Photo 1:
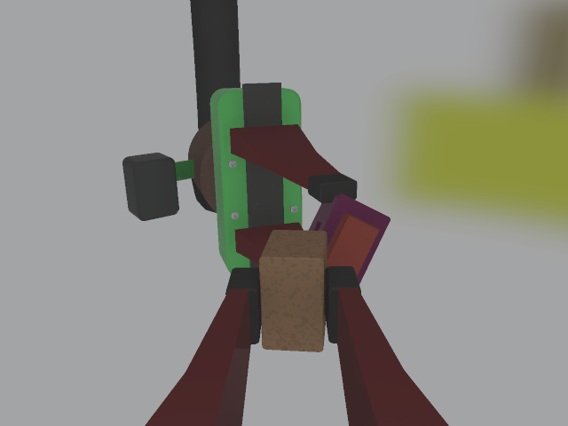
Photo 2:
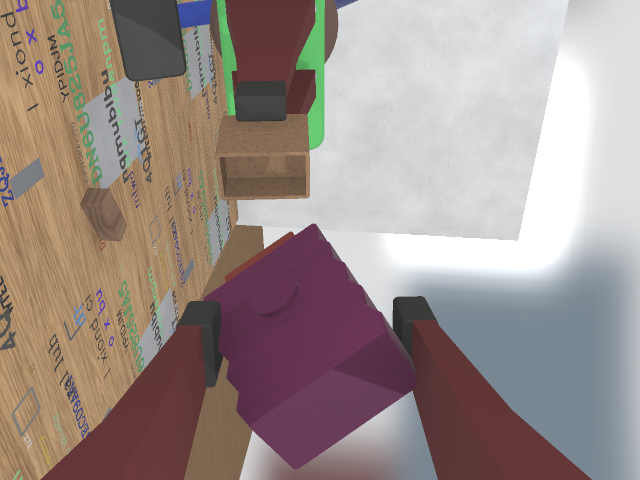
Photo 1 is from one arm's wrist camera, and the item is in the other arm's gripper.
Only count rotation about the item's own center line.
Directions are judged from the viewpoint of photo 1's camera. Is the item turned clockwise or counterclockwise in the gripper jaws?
Clockwise
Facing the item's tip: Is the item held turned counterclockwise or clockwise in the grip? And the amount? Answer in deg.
29 degrees clockwise
